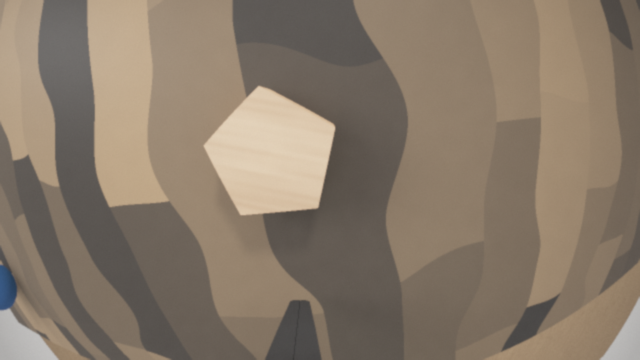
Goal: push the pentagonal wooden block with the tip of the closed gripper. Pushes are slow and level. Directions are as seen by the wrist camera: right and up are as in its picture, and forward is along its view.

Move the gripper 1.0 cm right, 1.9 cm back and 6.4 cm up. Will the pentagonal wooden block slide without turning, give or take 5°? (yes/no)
no
